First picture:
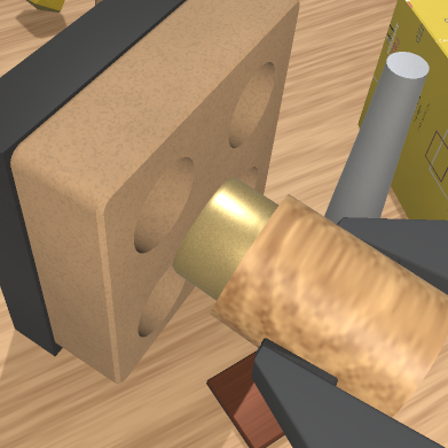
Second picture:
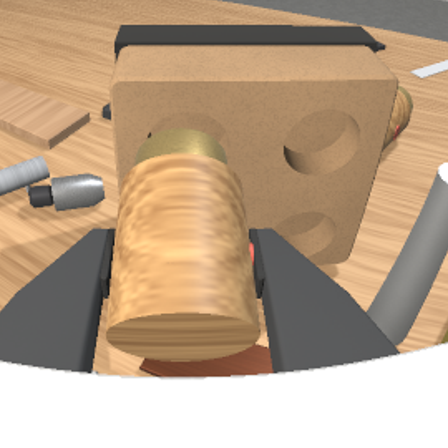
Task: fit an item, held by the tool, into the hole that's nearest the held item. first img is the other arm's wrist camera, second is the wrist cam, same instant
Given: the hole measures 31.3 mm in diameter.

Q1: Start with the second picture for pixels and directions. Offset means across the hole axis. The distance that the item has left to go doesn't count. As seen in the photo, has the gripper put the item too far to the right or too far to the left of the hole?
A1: It has put it too far to the left.

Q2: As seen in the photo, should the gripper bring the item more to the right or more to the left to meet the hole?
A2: It should bring it more to the right.

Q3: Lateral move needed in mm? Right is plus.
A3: 2.5 mm

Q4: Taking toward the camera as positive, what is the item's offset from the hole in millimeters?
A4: 5.2 mm

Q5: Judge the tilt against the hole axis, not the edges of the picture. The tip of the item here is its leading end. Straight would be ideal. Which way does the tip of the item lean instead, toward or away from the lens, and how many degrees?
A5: Toward the lens, 11°

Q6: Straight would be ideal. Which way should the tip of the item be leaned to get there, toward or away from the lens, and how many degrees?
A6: Away from the lens, 11°
